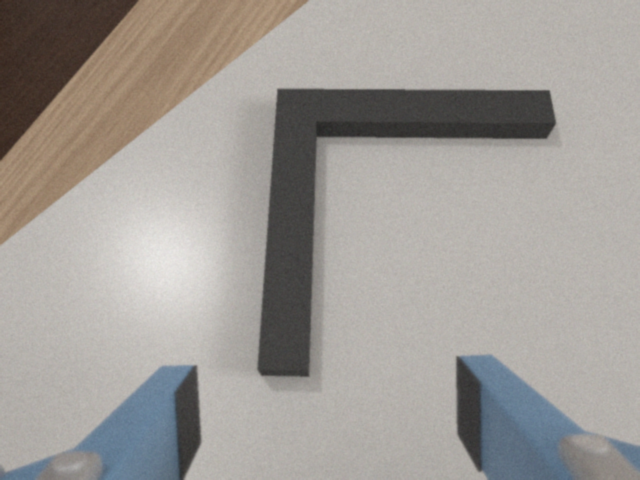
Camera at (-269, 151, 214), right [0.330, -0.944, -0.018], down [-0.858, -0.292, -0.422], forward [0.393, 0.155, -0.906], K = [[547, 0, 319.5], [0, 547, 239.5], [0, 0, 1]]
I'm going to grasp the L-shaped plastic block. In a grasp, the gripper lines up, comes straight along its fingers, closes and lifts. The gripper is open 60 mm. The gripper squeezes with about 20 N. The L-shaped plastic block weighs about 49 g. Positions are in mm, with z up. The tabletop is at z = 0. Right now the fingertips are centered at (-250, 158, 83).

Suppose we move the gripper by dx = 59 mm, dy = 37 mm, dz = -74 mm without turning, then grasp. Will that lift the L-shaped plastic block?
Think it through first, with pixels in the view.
Open fingertips: (216, 258) and (363, 253)
Their height above the table: 9 mm
Way in: clear.
The fingers overlap it by 9 mm from their tips.
Width at the pads: 19 mm
Once gripped, the pads press on it head-on.
Weight: about 49 g
Center of mass: (358, 169)
The pads can hold that.
Answer: Yes.

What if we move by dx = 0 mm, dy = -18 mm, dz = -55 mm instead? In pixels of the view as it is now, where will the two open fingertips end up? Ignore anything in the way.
(288, 448) and (475, 442)

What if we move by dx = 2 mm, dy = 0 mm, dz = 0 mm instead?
(202, 396) and (458, 387)

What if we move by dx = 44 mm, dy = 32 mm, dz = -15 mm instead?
(174, 232) and (374, 225)
